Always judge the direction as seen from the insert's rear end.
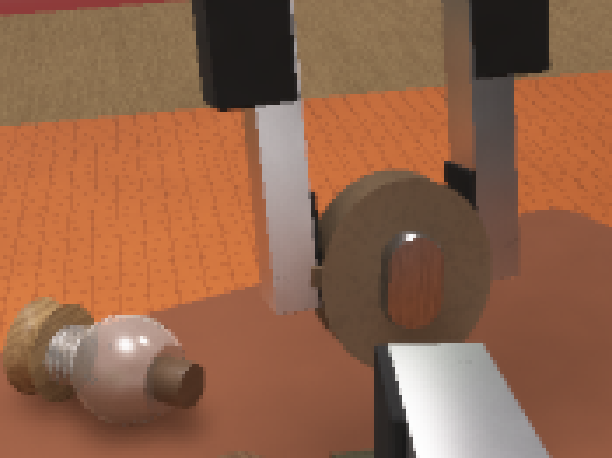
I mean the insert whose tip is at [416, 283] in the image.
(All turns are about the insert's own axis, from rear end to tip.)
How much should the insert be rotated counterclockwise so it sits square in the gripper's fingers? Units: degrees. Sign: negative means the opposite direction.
-7.0

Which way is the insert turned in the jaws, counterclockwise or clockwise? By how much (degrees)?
Counterclockwise, 7.0°
